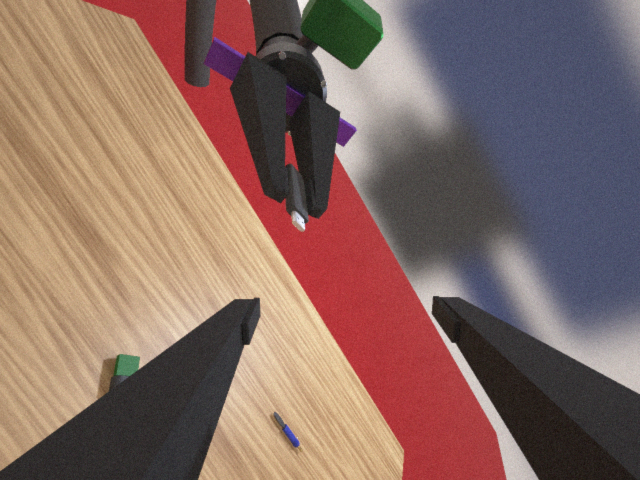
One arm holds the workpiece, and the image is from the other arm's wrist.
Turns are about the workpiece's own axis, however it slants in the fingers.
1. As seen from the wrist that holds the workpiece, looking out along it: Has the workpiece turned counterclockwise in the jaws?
yes
